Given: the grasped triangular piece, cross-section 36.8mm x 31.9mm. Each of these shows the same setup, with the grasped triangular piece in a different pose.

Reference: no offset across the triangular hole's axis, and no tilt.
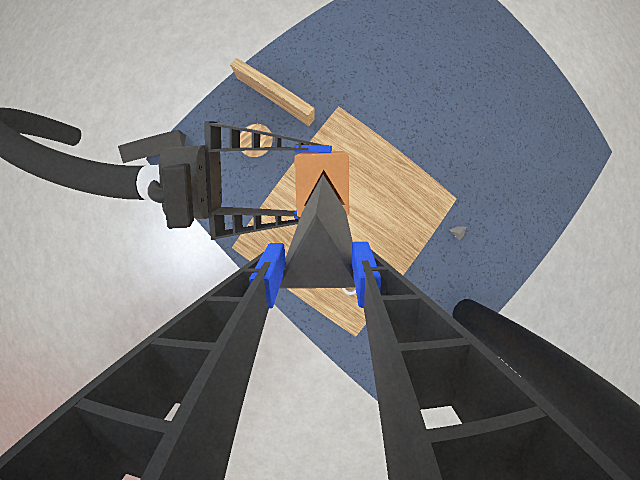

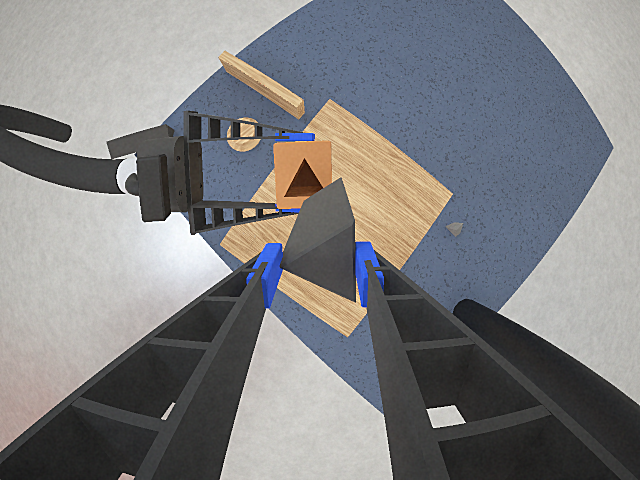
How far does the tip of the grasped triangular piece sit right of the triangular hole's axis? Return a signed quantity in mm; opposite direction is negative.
+20.6

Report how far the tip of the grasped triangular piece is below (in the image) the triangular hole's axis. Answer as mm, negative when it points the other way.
+11.5

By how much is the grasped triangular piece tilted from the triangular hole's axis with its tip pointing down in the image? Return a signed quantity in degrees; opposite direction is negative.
0

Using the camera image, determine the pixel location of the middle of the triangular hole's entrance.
(305, 183)

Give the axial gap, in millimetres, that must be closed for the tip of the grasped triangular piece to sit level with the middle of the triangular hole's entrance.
Hard to tell when looking along the axis: about 4 to 32 mm. A side view would settle it.

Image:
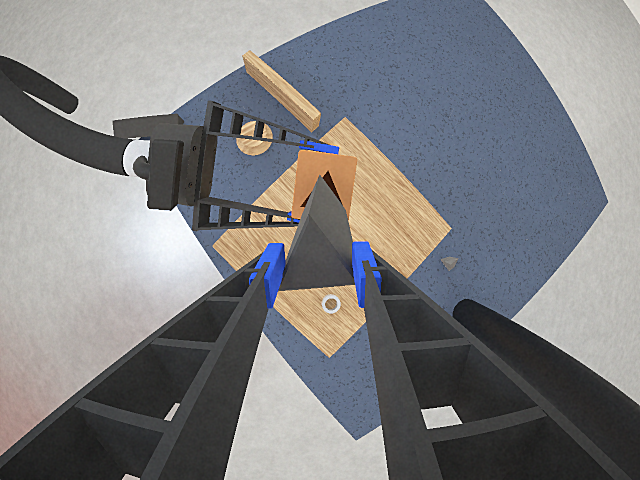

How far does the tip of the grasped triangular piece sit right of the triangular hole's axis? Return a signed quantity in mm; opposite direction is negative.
-1.9

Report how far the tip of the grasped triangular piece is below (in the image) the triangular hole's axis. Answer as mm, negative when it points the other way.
+2.1

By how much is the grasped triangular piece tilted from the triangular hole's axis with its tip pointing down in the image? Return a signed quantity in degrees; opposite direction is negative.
-4

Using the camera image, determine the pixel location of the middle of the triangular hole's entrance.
(324, 196)

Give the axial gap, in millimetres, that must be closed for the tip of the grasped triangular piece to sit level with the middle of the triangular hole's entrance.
Hard to tell when looking along the axis: about 0 to 23 mm. A side view would settle it.

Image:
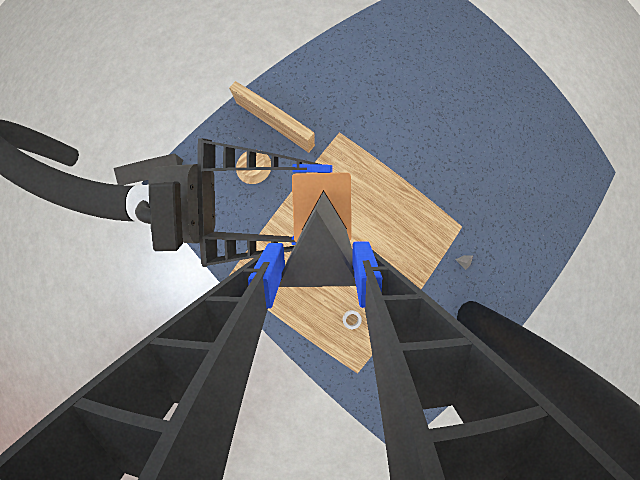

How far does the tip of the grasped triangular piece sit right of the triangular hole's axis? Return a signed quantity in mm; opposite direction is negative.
0.0

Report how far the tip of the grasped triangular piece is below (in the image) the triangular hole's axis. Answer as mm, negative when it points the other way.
+0.3

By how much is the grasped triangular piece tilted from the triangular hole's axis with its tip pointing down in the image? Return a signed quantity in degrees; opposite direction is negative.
0

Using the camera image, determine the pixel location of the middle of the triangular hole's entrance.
(324, 216)

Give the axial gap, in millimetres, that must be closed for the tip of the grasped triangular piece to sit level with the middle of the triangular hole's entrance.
Hard to tell when looking along the axis: about 0 to 21 mm. A side view would settle it.

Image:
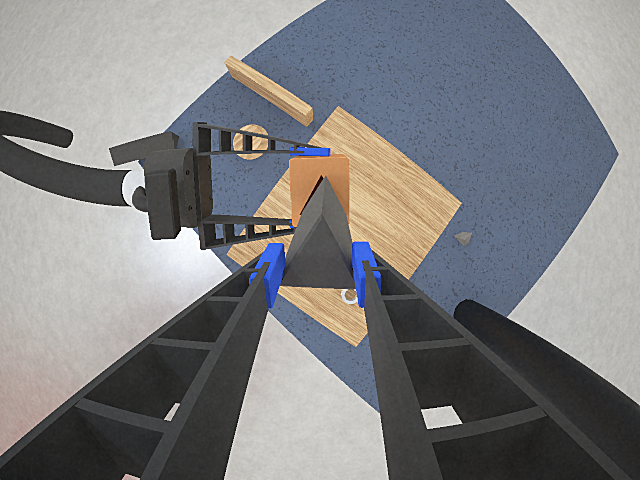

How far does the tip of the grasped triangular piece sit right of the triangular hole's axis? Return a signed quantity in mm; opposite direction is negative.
+2.3

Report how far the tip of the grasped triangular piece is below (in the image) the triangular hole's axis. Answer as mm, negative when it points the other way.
-0.9

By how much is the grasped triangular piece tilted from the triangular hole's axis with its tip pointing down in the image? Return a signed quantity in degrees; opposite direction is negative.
0

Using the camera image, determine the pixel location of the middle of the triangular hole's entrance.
(322, 201)

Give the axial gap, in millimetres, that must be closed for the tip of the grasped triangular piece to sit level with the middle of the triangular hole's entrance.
Hard to tell when looking along the axis: about 0 to 21 mm. A side view would settle it.

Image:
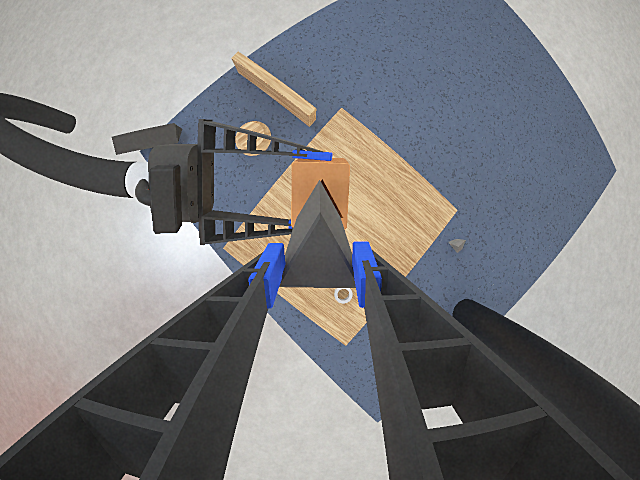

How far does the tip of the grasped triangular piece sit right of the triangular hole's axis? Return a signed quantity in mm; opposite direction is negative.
-1.9

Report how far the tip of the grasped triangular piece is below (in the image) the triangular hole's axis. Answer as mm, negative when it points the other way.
-1.6

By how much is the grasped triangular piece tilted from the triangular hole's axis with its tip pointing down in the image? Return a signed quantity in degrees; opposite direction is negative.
+3

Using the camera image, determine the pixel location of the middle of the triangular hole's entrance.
(321, 204)

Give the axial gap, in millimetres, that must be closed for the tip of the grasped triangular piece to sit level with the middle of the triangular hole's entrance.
Hard to tell when looking along the axis: about 1 to 28 mm. A side view would settle it.

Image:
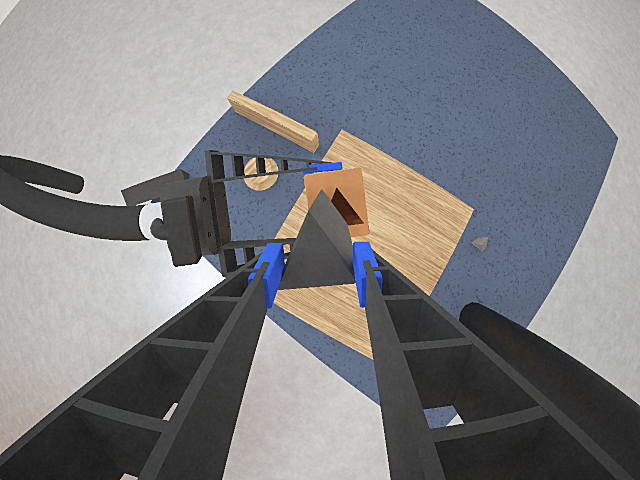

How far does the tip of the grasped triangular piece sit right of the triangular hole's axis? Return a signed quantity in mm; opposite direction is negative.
-13.1

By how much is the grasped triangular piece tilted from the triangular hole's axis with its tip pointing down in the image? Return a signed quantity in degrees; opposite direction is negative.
-1

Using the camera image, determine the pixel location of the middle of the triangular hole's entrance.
(340, 213)

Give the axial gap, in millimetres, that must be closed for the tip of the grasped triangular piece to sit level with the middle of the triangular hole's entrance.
Hard to tell when looking along the axis: about 0 to 22 mm. A side view would settle it.

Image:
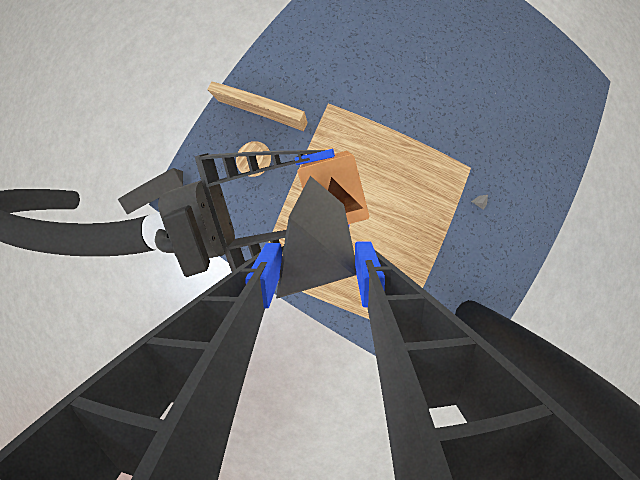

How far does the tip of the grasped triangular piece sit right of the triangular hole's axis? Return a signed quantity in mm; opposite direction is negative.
-16.4

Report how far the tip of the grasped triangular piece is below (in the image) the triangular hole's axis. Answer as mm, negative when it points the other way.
-3.3

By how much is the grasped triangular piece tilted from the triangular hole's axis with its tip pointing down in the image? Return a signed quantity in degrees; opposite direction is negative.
+1

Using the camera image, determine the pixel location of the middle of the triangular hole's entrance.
(338, 201)

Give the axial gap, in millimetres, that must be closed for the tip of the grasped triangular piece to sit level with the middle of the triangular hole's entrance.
Hard to tell when looking along the axis: about 0 to 26 mm. A side view would settle it.
